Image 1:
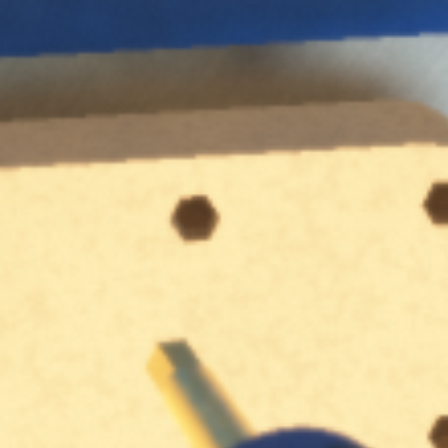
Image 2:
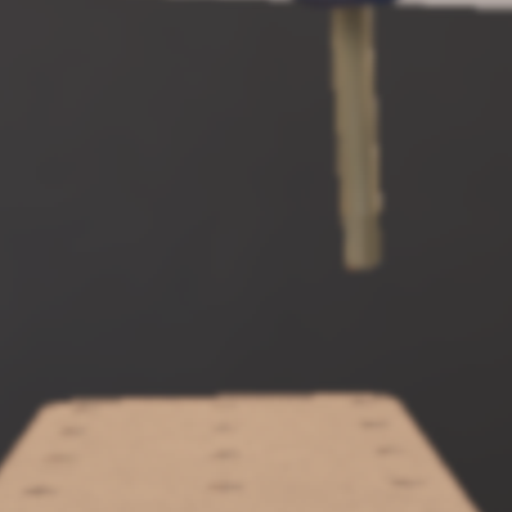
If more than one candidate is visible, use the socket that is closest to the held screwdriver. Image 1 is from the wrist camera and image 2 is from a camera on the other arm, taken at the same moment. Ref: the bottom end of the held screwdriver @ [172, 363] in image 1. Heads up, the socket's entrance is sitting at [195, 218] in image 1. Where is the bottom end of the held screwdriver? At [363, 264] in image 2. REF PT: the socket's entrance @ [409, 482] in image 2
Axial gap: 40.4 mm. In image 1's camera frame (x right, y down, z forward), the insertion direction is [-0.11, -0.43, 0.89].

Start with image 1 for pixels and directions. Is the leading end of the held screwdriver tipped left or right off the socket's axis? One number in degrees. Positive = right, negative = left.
-12
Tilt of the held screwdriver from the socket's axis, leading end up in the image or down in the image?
Up
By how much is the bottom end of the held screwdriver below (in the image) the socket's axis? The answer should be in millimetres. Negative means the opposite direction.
7.6
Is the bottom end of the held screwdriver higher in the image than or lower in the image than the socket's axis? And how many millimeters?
Lower, 7.6 mm
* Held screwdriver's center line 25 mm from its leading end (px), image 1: [223, 439]
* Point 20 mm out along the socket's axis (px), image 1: [199, 255]
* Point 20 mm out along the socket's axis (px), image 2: [407, 375]
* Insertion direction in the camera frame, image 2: [0.02, 1.00, 0.08]
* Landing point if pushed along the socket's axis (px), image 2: [366, 479]
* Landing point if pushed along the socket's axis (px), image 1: [168, 274]
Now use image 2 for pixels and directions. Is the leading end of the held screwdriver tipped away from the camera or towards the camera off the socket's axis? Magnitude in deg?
Away, 12°
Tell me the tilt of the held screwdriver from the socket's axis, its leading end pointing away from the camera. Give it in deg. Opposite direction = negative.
12
